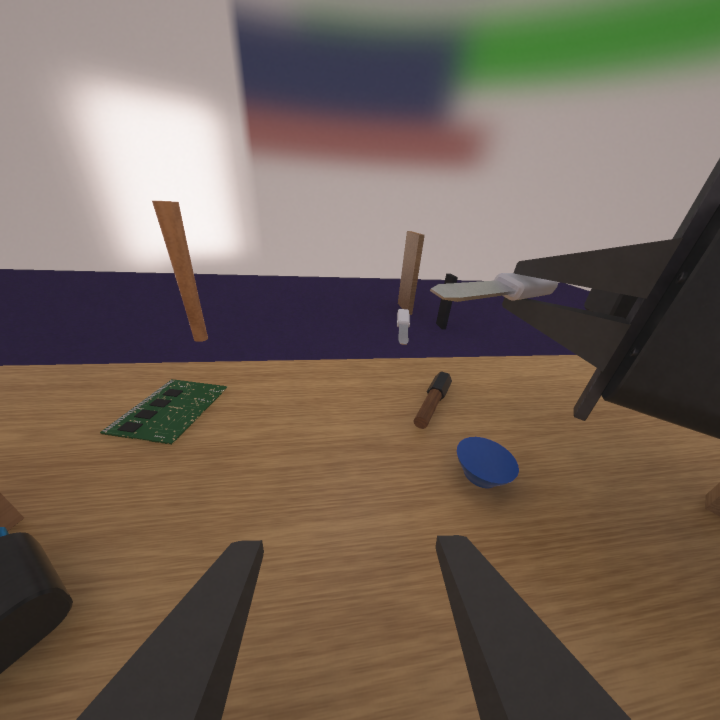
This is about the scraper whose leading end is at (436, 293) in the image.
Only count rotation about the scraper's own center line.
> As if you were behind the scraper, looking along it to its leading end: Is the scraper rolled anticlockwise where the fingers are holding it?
Yes
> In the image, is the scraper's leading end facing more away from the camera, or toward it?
Toward
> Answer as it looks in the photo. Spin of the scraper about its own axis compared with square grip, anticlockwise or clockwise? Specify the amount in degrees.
14.3° clockwise
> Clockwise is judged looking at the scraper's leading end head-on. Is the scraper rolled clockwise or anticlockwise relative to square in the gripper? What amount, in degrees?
14.3° clockwise
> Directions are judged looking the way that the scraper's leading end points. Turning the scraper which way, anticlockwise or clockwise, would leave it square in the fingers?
Clockwise
